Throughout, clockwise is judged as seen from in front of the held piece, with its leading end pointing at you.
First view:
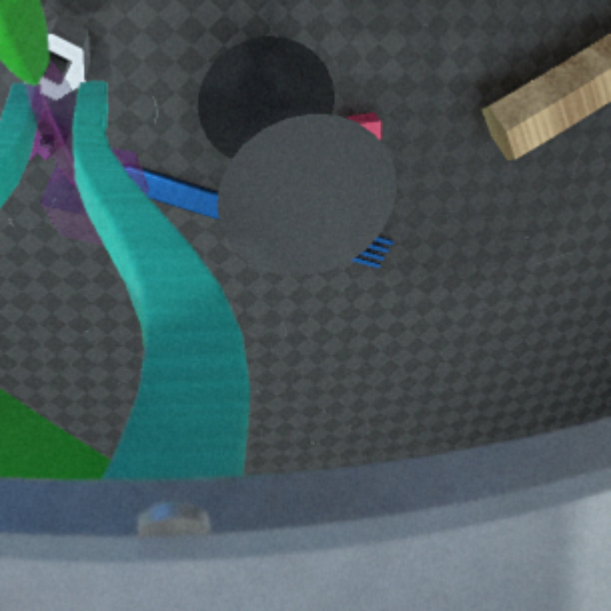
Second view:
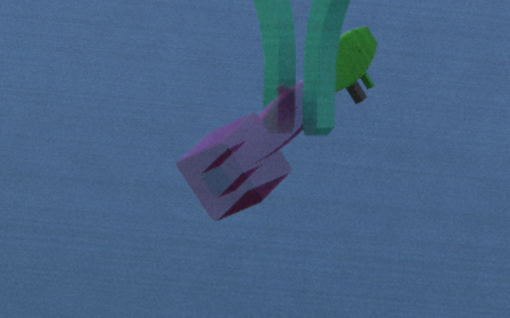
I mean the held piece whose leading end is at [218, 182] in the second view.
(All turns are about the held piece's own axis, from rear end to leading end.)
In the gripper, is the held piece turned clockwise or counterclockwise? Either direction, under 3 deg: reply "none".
Counterclockwise
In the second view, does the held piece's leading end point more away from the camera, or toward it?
Toward
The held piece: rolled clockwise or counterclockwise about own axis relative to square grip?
Counterclockwise
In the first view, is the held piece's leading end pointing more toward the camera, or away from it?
Away
